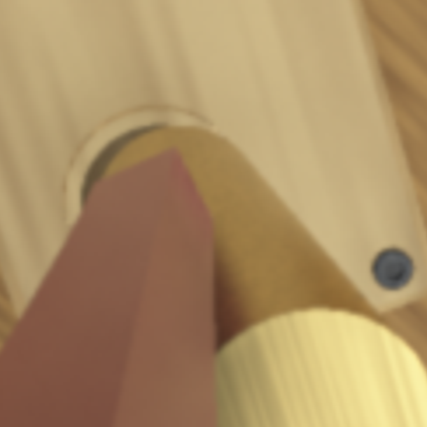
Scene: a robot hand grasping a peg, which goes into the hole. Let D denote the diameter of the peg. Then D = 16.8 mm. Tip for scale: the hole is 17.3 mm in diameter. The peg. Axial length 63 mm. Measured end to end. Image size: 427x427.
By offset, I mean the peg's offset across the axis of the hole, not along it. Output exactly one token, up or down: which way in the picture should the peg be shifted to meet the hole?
down
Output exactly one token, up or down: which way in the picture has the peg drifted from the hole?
up
